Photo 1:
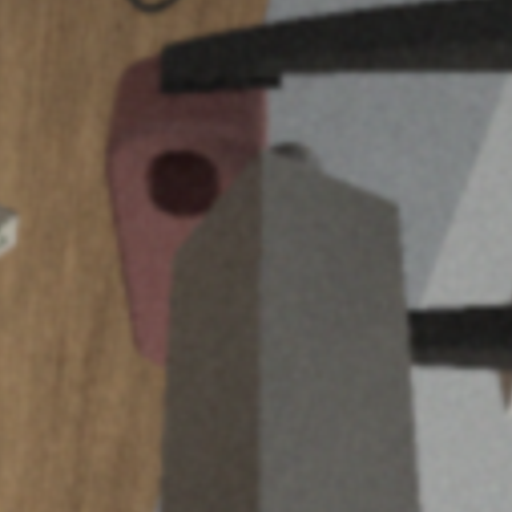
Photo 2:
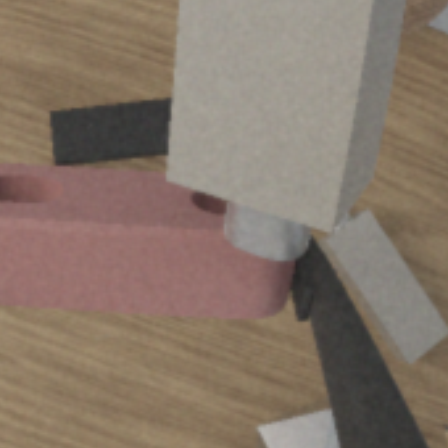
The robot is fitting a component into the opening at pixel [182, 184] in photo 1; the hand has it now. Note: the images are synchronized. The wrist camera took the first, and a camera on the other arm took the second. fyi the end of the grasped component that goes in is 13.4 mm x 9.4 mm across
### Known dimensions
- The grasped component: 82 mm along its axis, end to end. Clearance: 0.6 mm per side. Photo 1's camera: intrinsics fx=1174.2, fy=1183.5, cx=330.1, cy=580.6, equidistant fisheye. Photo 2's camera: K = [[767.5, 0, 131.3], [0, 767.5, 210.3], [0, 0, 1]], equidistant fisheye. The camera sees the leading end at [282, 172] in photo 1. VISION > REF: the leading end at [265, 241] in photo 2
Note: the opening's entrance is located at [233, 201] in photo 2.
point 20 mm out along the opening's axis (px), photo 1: [172, 291]
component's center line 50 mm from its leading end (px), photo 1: [283, 480]
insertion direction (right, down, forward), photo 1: [0.00, -0.91, 0.41]
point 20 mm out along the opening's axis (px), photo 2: [247, 90]
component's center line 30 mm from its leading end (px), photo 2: [292, 55]
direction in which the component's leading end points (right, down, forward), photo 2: [-0.05, 0.87, 0.48]
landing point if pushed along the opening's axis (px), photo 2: [264, 244]
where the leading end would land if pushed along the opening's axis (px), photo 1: [282, 169]

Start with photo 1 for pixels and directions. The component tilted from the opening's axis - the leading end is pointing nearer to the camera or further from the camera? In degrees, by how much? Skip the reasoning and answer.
0°

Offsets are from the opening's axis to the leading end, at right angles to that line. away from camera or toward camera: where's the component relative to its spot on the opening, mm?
toward camera, 4.5 mm

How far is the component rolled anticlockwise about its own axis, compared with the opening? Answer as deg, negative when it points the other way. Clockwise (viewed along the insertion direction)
-31

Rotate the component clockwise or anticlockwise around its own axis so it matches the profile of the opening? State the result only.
anticlockwise

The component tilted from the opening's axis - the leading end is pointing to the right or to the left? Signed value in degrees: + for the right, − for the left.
-2

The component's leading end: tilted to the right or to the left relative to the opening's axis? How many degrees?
left, 2°
